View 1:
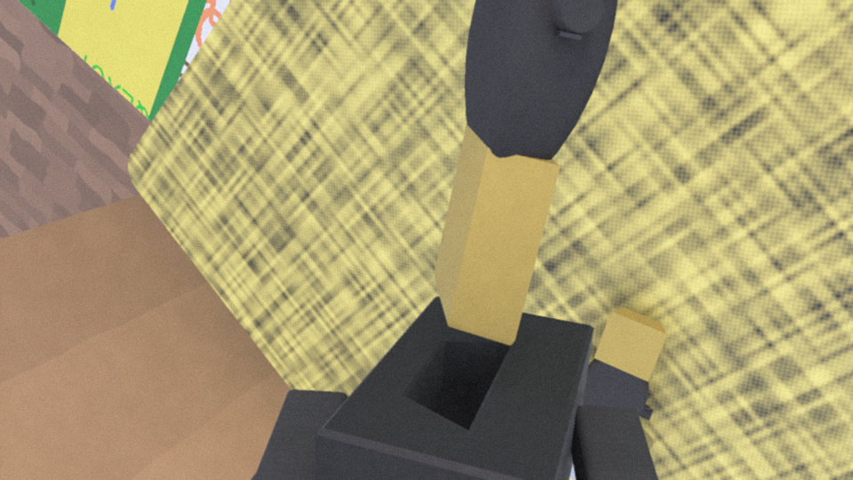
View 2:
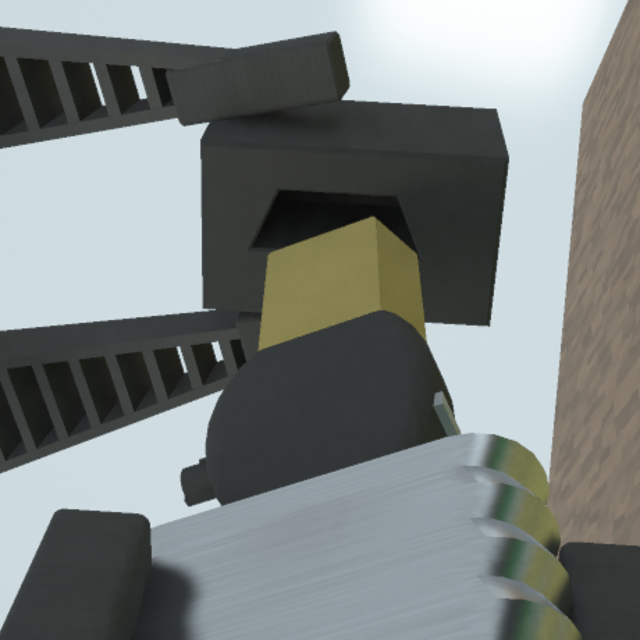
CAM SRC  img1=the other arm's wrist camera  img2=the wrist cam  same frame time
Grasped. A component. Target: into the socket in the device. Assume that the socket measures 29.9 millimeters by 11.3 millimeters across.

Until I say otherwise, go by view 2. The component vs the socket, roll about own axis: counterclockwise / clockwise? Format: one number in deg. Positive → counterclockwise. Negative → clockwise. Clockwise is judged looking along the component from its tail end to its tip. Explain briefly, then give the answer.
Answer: Across its tip, its midline runs from [265, 278] to [399, 231]
Matched to the socket, that would run from [259, 252] to [404, 257]
So it's rolled about 25° counterclockwise
So: 25
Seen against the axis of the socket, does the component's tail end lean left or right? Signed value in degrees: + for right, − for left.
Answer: 4
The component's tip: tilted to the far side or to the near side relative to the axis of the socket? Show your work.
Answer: If it were straight, the component would be seen about 25° from end-on
It's seen about 32° from end-on
Its tail end leans 32 - 25 = 7° to the far side, so its tip points to the near side
So: near side
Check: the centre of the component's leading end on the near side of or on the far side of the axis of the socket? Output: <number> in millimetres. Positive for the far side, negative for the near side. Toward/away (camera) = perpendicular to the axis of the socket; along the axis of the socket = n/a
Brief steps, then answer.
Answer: View 2: tip at [331, 255], socket at [336, 224]
View 1: tip at [467, 304], socket at [459, 371]
Let g be the gap along the axis, d the offset away from view 2's camera, and s the offset to the right in view 2
s ≈ -0.1 mm
In view 2 it looks 5.2 mm out along the axis: 0.4 g + 0.92 d = 5.2
In view 1 it looks 10.4 mm out along the axis: 0.87 g - 0.16 d + 0.46 s = 10.4
Solving: g = 12.1 mm, d = 0.4 mm
So: 0.4
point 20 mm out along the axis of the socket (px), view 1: [469, 256]
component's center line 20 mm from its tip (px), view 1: [495, 183]
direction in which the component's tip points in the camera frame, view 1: [-0.20, 0.94, 0.29]
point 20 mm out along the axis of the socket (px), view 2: [329, 274]
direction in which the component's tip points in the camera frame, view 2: [-0.01, -0.54, 0.84]
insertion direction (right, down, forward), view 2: [0.04, -0.42, 0.91]
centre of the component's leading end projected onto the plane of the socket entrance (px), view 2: [336, 226]
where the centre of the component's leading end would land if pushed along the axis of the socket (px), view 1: [461, 372]
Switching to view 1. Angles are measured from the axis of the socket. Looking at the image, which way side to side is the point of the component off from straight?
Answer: Left
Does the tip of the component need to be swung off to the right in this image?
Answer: Yes.
